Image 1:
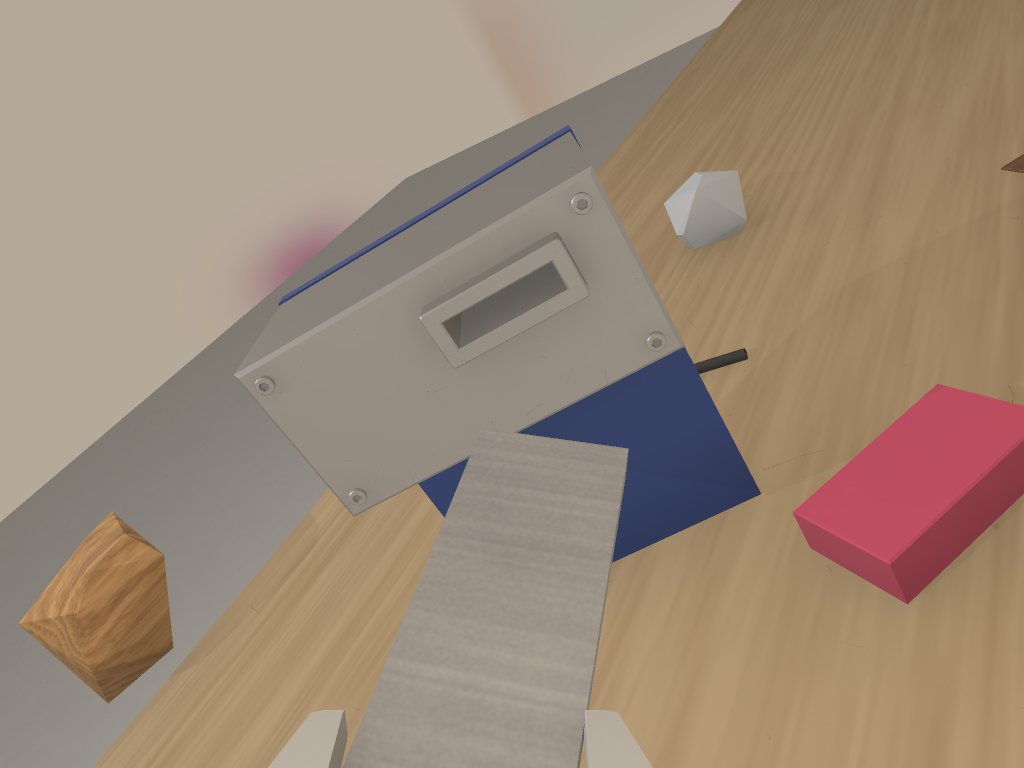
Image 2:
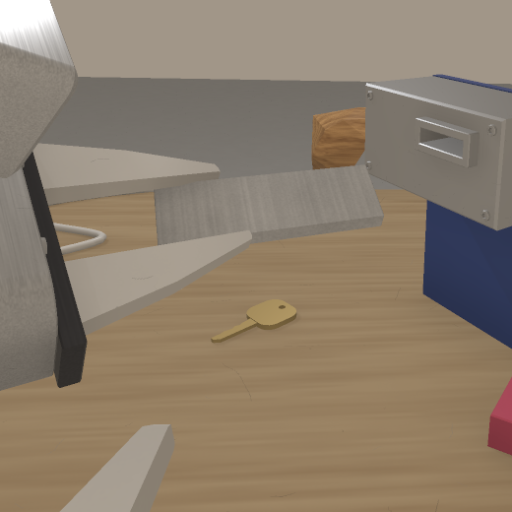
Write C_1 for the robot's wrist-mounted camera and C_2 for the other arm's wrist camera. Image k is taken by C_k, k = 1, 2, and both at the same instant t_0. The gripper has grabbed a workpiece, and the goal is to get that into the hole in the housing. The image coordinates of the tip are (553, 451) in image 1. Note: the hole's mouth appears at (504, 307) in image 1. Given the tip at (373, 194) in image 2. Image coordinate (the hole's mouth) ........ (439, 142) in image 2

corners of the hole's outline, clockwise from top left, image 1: (441, 324), (551, 262), (567, 289), (459, 349)
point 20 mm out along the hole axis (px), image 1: (506, 344)
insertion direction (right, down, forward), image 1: [-0.03, -0.45, 0.89]
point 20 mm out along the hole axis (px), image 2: (404, 149)
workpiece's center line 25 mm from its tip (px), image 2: (313, 201)
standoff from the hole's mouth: 3.5 cm
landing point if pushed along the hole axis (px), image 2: (437, 179)
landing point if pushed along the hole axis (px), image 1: (541, 368)

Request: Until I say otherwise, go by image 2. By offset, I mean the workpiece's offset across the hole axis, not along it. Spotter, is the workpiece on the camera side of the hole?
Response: No

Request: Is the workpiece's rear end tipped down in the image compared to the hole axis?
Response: no

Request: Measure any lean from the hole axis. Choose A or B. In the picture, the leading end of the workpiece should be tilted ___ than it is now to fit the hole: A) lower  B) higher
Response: B

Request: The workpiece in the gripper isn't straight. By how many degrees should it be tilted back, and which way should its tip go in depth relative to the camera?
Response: 17°, tip away from the camera

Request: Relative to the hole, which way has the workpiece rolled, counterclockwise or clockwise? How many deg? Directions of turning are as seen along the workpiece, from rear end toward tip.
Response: 30 degrees clockwise

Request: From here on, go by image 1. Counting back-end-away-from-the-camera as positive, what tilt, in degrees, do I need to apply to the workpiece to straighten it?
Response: -8 degrees

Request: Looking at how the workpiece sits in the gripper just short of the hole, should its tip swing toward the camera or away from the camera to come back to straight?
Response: Its tip should swing 8° away from the camera.
